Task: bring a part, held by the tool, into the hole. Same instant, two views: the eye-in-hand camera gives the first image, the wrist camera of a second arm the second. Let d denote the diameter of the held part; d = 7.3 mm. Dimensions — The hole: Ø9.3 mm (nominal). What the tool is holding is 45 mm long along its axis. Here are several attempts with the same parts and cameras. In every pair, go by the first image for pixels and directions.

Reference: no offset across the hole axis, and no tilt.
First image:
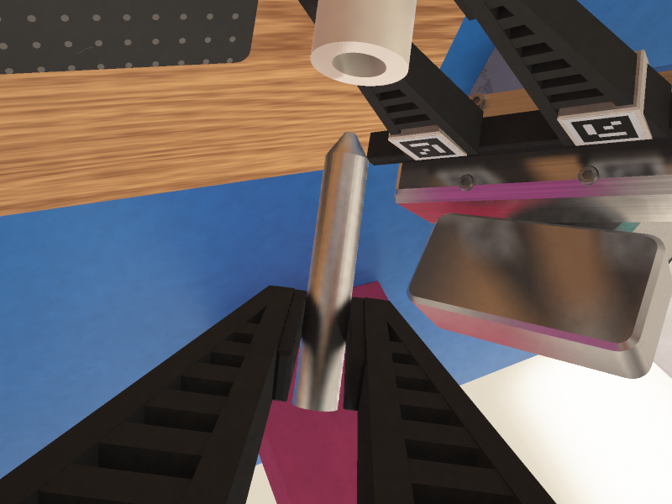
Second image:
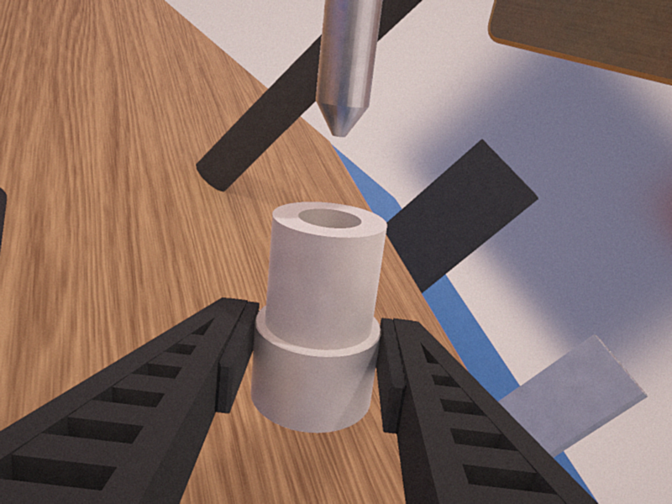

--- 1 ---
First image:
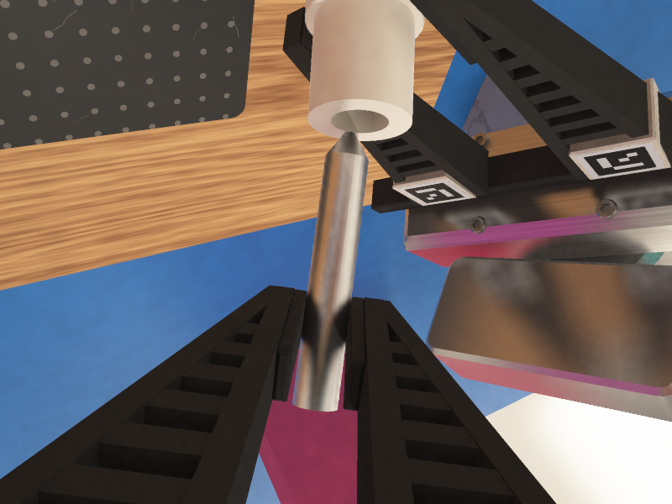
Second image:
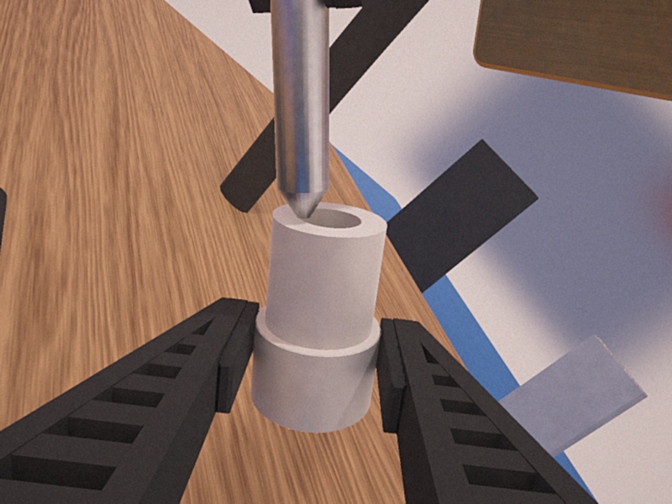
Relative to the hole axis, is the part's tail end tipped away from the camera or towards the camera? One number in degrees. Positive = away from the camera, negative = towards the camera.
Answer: +4
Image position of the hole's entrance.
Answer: (359, 122)
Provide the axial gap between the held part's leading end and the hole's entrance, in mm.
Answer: 0.4 mm

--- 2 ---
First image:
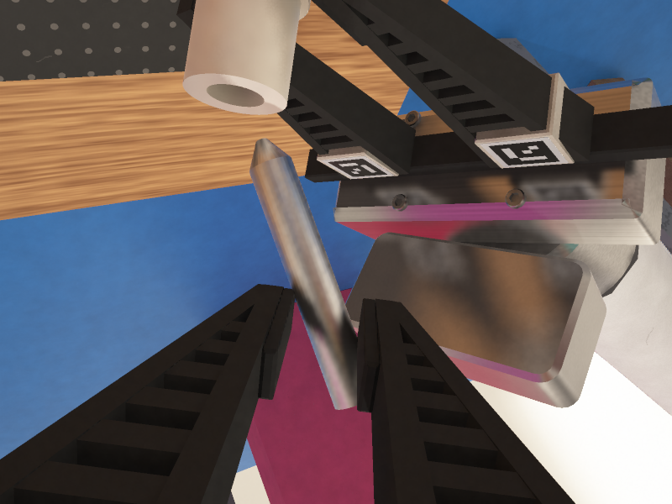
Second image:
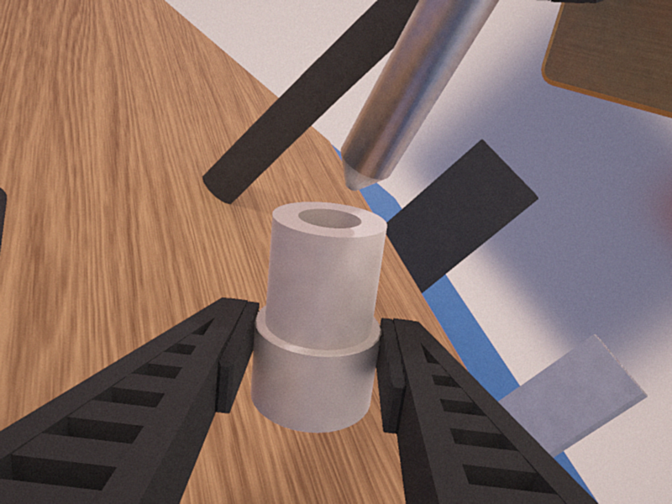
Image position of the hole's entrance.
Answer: (235, 96)
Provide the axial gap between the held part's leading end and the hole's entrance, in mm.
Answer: 6.2 mm

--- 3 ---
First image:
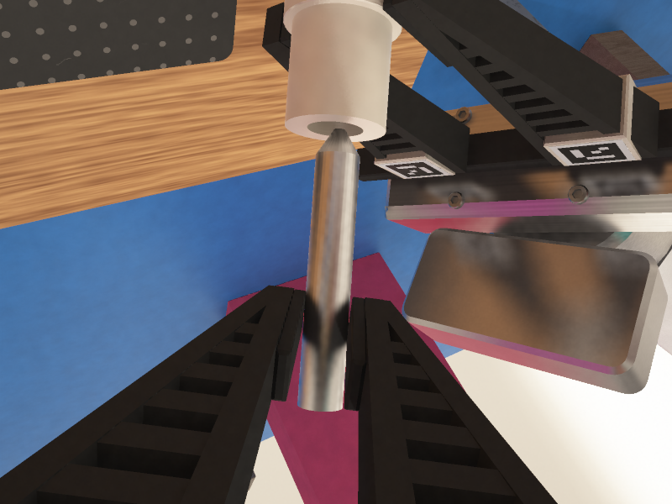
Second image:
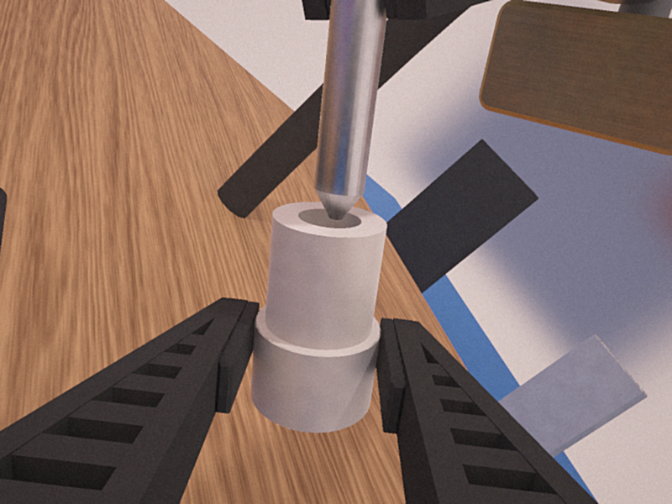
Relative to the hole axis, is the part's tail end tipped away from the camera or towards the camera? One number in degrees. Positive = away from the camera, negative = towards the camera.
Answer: 0
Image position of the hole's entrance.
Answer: (335, 129)
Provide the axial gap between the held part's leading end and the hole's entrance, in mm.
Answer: 0.2 mm

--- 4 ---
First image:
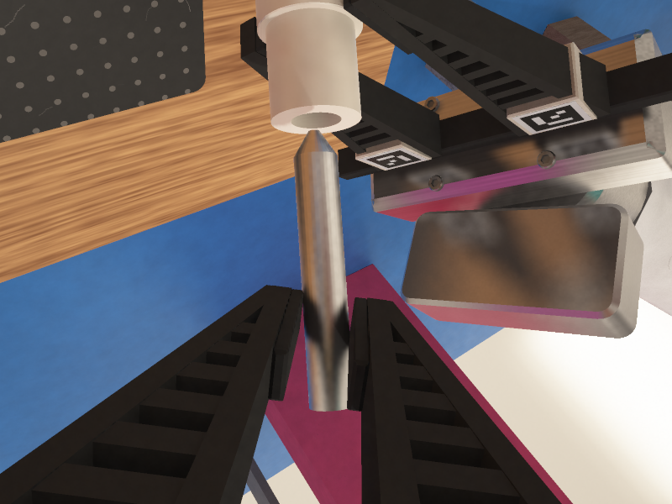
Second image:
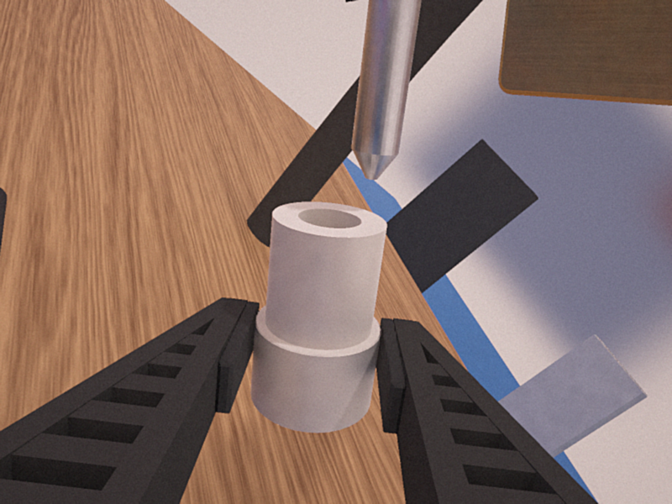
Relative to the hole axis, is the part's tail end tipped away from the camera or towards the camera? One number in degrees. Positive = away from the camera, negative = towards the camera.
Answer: 0
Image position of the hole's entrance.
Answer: (316, 120)
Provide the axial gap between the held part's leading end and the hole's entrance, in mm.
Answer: 4.8 mm
